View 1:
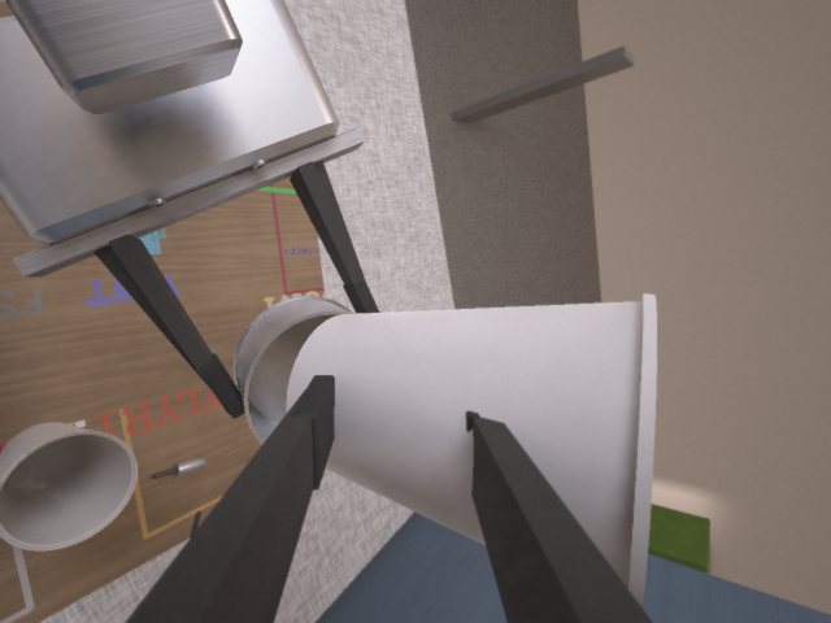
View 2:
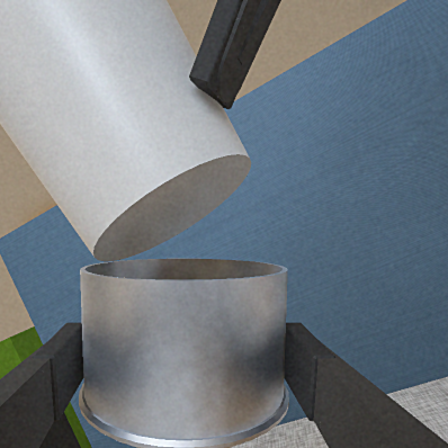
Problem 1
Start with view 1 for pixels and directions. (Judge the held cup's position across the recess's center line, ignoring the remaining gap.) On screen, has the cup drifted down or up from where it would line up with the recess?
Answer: Up

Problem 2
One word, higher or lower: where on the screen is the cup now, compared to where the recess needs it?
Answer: higher

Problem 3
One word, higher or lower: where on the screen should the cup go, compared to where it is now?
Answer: lower

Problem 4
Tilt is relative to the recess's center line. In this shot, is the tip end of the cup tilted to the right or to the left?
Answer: It's tilted to the left.

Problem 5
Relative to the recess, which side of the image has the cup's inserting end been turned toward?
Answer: Left
